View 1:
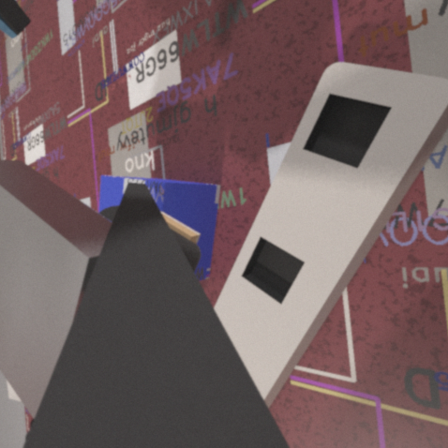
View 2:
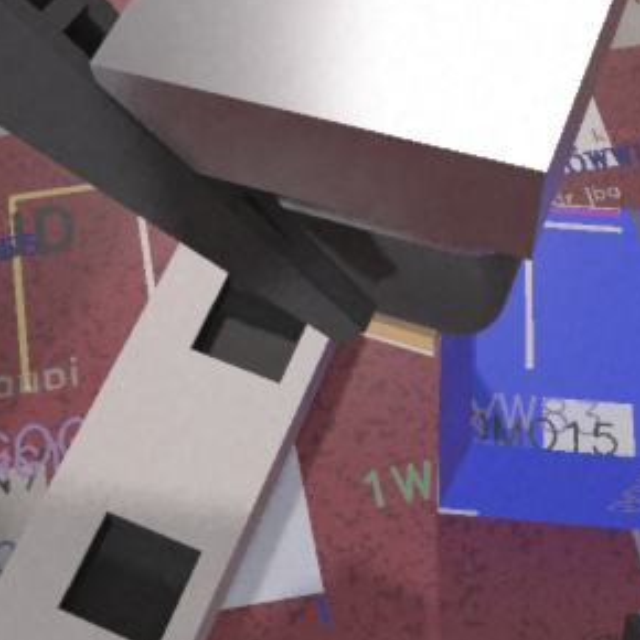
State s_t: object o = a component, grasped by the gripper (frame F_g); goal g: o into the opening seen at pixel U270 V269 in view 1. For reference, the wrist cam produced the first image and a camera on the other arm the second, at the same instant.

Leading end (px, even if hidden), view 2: (398, 306)
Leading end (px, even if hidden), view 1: (178, 242)
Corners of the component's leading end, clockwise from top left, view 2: (373, 262), (452, 284), (424, 353), (344, 329)
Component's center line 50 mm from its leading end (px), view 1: (81, 268)
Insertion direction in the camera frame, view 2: [0.01, 0.41, 0.91]
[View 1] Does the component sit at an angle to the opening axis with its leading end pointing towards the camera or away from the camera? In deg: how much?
Away, 6°
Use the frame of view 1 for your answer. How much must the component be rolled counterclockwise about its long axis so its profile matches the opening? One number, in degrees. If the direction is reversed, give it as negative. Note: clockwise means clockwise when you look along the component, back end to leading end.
0
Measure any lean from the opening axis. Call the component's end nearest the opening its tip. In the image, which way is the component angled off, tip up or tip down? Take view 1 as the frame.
Tip up
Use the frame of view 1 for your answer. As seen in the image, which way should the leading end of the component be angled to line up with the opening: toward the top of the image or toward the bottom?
bottom
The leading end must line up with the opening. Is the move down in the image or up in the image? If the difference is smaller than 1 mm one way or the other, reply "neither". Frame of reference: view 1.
Down
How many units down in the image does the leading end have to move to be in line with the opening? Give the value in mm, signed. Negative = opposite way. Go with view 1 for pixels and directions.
+17.1
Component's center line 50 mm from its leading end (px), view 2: (390, 106)
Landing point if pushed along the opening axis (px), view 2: (383, 370)
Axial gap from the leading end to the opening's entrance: 26.5 mm
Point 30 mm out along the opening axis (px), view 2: (250, 247)
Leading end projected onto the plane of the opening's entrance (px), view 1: (217, 237)
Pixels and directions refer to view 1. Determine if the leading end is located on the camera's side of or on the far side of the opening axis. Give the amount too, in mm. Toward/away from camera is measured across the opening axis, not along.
Far side, 21.6 mm
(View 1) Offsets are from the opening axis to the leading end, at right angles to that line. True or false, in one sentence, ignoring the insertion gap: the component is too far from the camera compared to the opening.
True, it is too far from the camera.
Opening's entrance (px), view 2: (254, 325)
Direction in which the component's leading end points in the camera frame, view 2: [0.14, 0.46, 0.88]
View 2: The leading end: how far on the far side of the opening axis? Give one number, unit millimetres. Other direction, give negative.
-7.4
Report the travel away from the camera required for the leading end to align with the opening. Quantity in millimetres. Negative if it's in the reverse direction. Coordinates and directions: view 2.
+7.4
